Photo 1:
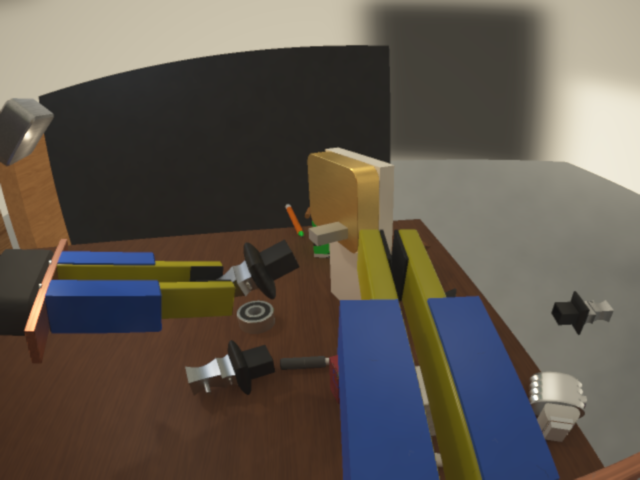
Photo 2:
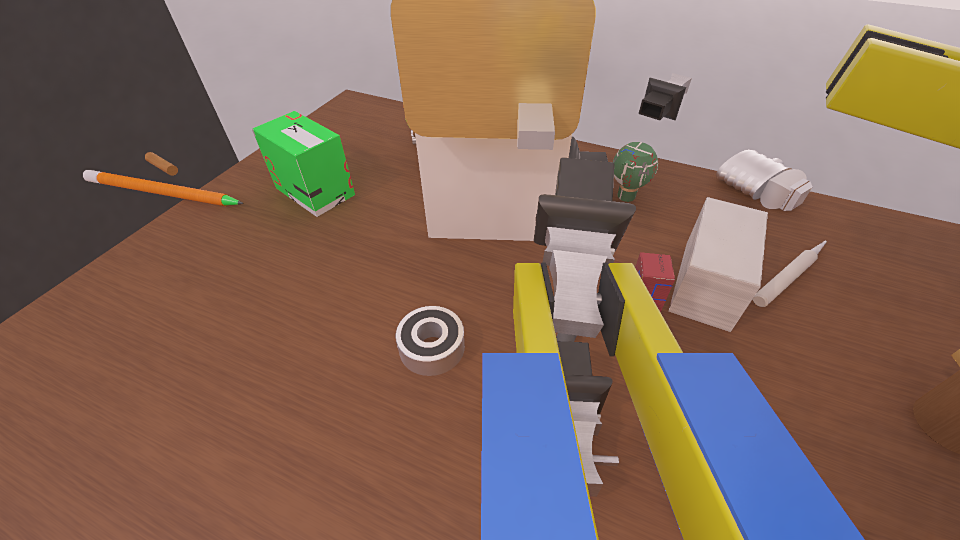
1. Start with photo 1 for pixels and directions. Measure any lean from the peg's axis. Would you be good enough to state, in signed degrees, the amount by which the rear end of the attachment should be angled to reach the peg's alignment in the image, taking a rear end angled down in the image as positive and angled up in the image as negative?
-14°

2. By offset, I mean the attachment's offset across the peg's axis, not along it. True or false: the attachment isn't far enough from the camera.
True

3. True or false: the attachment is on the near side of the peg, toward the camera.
True

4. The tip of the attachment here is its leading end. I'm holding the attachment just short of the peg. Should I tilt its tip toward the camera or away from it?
Away from the camera.

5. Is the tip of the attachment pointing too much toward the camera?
Yes

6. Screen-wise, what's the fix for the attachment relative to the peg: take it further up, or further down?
Take it further up on the screen.

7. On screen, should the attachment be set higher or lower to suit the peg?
higher

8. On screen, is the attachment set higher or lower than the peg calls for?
lower
